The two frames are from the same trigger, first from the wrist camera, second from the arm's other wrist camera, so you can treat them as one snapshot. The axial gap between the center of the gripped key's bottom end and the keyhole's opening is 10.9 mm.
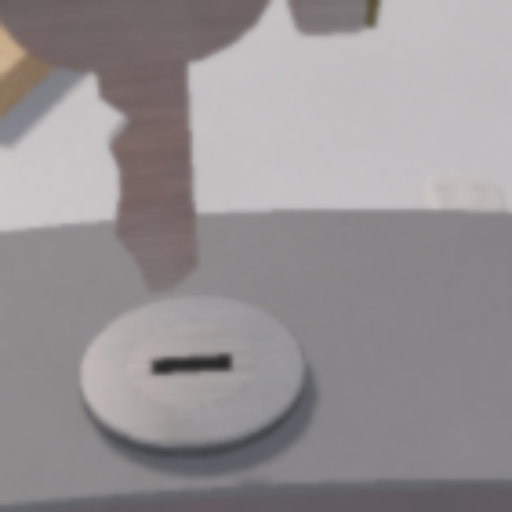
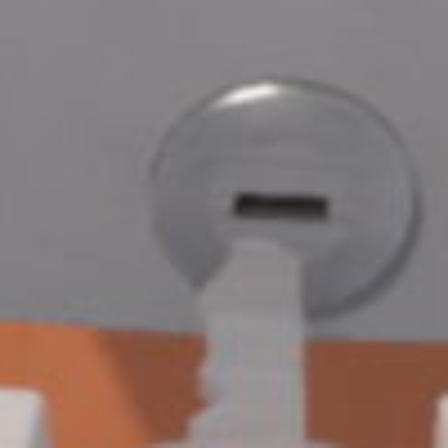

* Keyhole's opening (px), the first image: x=191, y=364
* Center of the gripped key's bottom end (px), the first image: x=159, y=285
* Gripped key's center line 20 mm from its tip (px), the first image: x=146, y=136
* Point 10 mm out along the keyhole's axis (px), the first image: x=187, y=300
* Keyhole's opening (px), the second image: x=281, y=207
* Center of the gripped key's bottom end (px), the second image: x=250, y=248
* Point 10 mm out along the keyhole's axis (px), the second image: x=282, y=263
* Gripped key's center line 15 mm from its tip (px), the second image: x=248, y=347
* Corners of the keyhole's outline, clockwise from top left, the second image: x=234, y=192, x=330, y=196, x=327, y=221, x=233, y=217
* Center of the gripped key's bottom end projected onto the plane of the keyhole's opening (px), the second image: x=252, y=188
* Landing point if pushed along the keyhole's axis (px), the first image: x=165, y=354
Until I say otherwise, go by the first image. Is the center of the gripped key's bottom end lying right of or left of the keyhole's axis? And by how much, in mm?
2.9 mm left
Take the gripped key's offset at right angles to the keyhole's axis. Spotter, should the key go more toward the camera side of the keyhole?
Yes
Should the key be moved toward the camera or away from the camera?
toward the camera
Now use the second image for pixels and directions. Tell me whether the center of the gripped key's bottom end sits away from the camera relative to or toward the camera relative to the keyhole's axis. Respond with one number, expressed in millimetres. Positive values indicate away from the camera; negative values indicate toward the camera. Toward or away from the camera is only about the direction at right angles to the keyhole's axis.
-2.2
